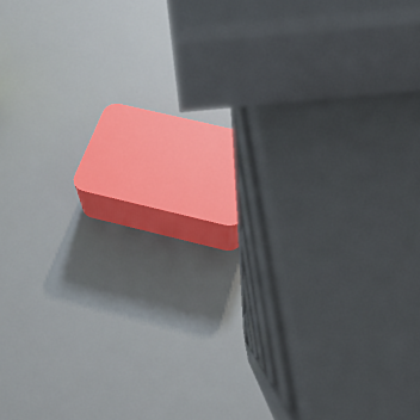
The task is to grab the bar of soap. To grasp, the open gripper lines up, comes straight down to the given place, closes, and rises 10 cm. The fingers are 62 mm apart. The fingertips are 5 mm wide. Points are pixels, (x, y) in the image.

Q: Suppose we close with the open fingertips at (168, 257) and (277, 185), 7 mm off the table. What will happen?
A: It slips out as the fingers close.
